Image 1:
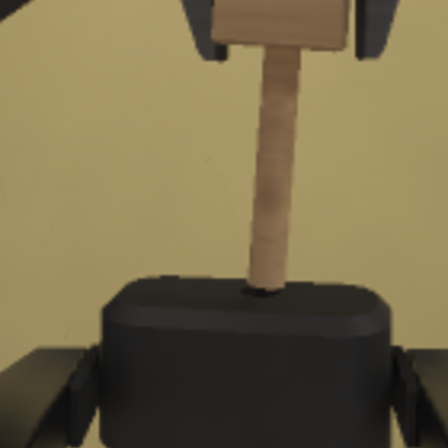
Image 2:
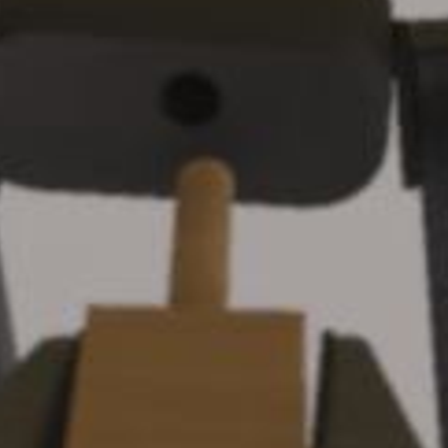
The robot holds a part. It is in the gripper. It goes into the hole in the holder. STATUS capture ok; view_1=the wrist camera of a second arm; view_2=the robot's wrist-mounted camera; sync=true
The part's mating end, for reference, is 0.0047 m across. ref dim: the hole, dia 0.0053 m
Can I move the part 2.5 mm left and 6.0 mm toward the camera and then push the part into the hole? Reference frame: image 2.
Not yet. Tilt the part's back end 3° left, pivoting on its tip. Then make that move, and guide it straight in.
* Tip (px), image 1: (266, 283)
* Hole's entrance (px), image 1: (260, 291)
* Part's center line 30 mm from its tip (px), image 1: (283, 41)
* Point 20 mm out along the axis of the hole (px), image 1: (261, 138)
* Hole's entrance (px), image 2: (190, 99)
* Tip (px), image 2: (205, 182)
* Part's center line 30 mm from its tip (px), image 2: (191, 399)
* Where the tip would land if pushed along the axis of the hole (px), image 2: (208, 165)
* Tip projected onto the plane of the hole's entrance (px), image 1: (266, 306)

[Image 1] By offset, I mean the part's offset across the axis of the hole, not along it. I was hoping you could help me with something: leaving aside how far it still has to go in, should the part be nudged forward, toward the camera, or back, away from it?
back

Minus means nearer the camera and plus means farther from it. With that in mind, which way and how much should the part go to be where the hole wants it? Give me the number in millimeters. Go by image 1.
+6.4 mm

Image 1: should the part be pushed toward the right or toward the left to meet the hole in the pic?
toward the left

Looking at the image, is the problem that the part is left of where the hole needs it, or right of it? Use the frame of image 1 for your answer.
It's right of it.
